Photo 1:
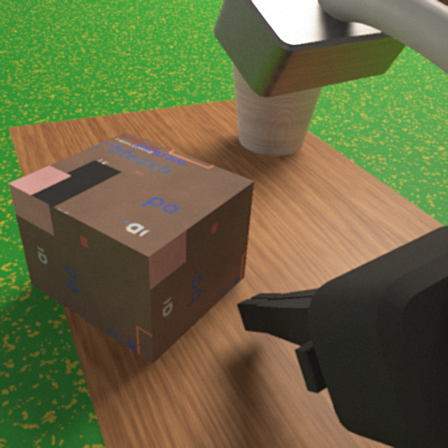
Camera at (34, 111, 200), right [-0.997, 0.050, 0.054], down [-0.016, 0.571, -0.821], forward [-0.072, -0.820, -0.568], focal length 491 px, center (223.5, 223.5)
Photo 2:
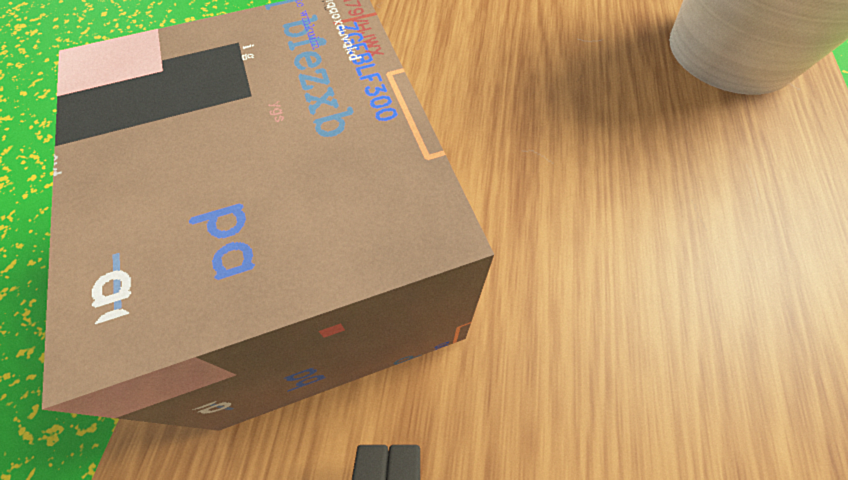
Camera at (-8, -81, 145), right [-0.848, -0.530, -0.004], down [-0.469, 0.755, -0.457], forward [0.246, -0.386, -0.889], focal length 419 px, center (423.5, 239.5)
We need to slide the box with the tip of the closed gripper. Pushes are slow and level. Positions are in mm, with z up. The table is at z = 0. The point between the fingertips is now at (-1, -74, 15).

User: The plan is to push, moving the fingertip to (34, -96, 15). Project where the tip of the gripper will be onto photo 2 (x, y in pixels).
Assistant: (339, 330)

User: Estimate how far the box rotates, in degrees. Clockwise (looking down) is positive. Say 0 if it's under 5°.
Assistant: 0
